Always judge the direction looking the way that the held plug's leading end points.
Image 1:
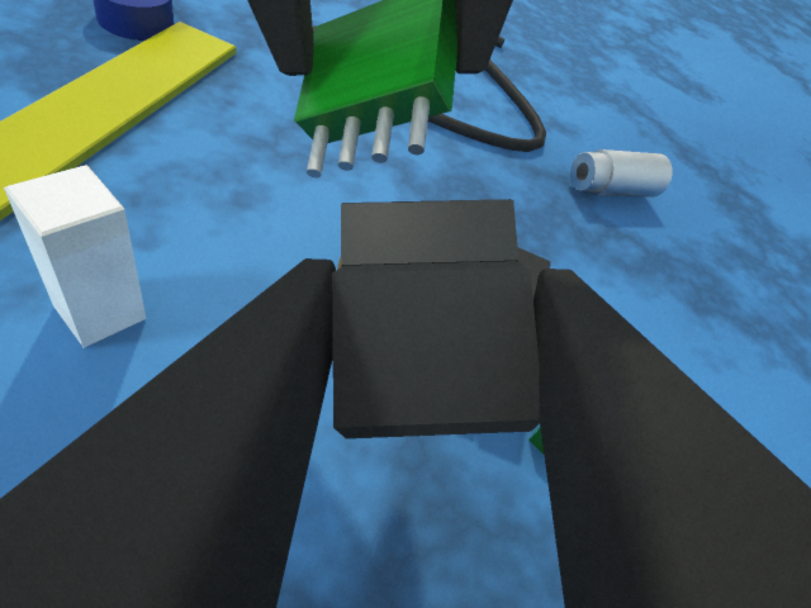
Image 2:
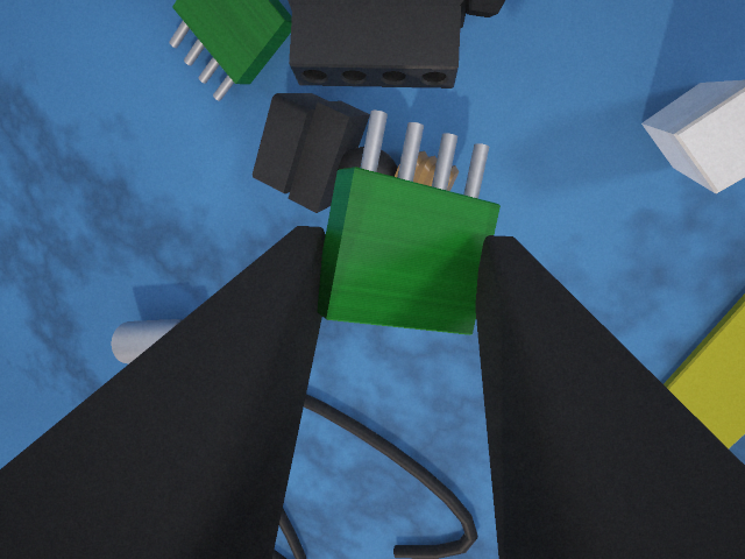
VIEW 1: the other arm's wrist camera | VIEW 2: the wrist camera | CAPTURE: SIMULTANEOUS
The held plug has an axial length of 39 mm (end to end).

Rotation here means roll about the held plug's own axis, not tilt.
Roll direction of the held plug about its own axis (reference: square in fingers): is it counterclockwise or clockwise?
clockwise
